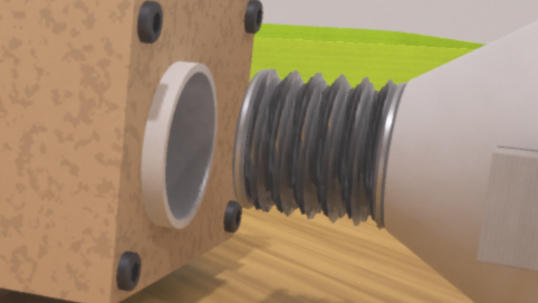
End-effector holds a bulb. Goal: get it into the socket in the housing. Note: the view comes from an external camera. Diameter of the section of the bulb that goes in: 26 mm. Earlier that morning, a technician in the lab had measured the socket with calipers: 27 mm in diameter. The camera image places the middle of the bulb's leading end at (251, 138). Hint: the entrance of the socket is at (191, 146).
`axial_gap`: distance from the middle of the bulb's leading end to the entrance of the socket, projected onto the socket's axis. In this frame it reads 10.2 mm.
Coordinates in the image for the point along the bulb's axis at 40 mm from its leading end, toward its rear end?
(485, 166)
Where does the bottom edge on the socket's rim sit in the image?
(181, 220)
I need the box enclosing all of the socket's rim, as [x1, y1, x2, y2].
[165, 72, 214, 220]
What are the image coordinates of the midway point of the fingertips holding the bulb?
(505, 170)
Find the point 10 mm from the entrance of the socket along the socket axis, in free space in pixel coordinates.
(244, 153)
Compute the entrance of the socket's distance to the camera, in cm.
23.5 cm
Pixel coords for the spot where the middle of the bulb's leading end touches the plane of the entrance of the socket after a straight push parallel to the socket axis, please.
(196, 132)
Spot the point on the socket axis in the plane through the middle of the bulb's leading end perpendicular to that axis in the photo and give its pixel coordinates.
(246, 153)
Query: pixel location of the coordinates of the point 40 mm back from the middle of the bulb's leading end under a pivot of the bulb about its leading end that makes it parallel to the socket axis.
(485, 167)
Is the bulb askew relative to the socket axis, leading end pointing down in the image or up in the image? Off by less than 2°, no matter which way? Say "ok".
ok
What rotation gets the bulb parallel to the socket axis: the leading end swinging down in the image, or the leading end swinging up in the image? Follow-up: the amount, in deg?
0°
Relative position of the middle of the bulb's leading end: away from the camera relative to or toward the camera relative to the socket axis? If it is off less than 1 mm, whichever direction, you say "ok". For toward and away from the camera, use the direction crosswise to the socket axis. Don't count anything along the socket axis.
away
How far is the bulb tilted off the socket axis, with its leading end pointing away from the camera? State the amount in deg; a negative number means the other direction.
-1
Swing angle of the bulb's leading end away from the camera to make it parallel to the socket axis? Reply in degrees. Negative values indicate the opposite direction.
1
